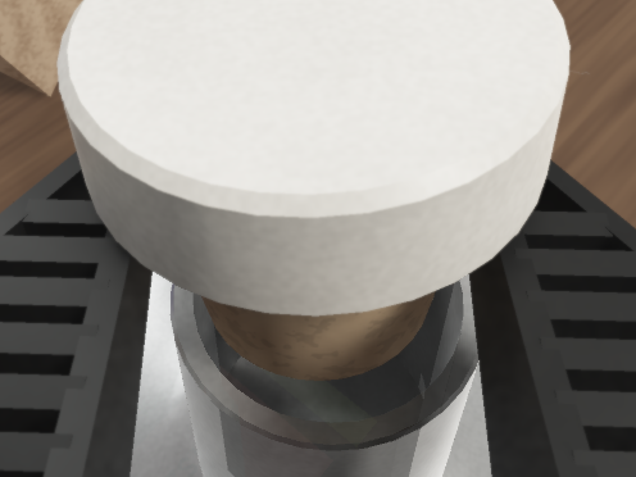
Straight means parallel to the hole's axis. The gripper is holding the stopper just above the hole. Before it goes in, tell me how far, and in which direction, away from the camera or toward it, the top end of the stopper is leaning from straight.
5 degrees, away from the camera
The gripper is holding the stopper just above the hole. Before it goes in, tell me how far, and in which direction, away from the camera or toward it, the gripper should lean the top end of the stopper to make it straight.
5 degrees, toward the camera
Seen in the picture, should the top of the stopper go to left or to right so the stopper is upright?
right
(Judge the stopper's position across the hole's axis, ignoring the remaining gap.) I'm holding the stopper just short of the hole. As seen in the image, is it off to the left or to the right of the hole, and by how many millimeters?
To the left, 1.1 mm
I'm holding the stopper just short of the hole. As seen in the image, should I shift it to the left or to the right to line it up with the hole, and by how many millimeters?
To the right, 1.1 mm
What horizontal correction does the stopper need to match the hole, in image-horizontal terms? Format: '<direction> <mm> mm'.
right 1.1 mm
